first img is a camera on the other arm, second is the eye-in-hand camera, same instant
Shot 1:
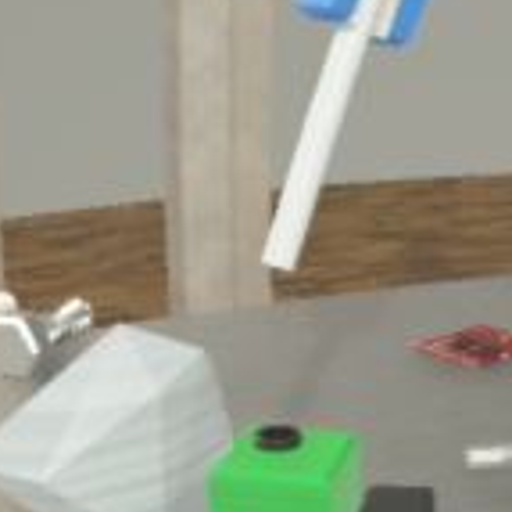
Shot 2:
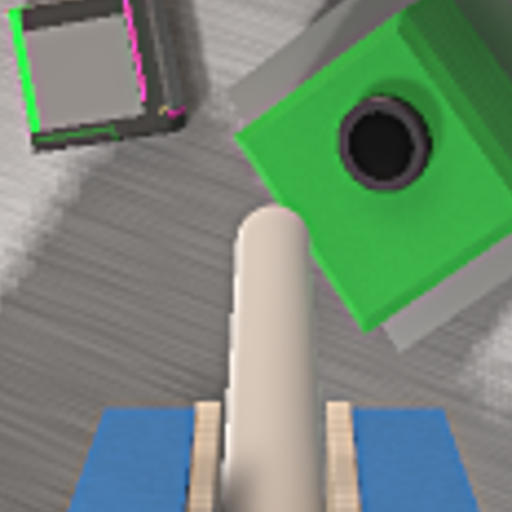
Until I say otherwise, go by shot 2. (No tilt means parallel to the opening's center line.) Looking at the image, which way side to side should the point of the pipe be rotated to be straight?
Right
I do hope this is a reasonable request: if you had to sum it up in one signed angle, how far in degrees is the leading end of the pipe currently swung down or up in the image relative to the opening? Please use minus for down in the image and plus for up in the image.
+2°
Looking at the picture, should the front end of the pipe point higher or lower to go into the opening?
lower
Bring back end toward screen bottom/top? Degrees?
Toward screen top, 2°
